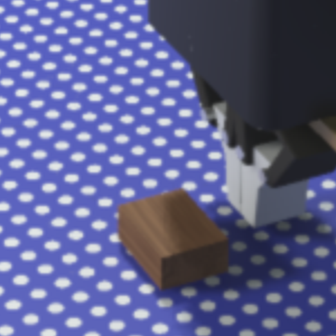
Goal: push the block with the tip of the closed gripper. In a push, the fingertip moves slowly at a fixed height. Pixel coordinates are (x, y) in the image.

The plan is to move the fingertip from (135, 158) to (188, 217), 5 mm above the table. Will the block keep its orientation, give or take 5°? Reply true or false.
false
